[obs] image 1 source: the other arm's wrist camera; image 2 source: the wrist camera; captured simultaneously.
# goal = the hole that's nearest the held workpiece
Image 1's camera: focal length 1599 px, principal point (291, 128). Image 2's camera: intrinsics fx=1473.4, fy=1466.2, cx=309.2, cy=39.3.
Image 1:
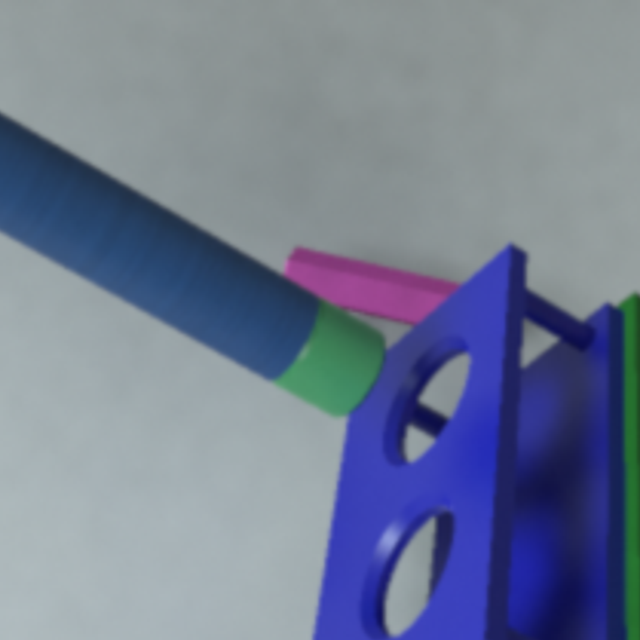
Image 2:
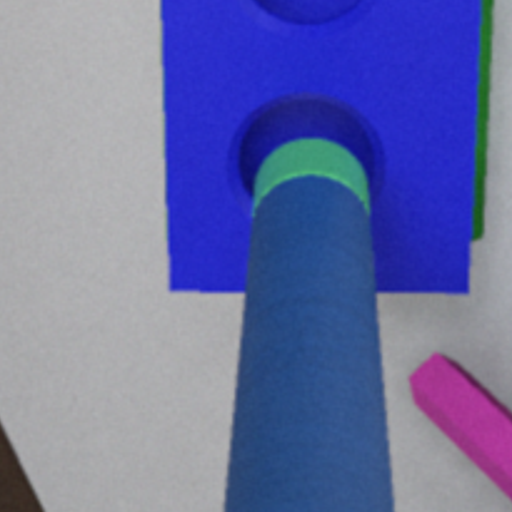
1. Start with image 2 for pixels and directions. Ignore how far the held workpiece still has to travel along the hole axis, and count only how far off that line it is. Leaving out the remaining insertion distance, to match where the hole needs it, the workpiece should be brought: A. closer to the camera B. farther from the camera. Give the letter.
B
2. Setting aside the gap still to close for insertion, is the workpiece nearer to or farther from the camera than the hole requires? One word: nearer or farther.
nearer
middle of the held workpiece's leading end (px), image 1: (361, 376)
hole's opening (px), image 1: (425, 399)
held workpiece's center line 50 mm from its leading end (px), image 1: (109, 233)
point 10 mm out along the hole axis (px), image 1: (377, 373)
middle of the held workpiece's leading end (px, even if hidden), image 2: (311, 188)
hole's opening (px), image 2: (306, 167)
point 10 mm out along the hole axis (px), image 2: (305, 192)
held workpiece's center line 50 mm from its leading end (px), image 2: (310, 359)
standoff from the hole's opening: 12.6 mm
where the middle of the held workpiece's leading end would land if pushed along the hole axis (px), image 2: (311, 156)
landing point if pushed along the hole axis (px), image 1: (421, 410)
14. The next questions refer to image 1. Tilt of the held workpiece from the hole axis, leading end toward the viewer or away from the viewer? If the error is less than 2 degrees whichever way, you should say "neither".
neither
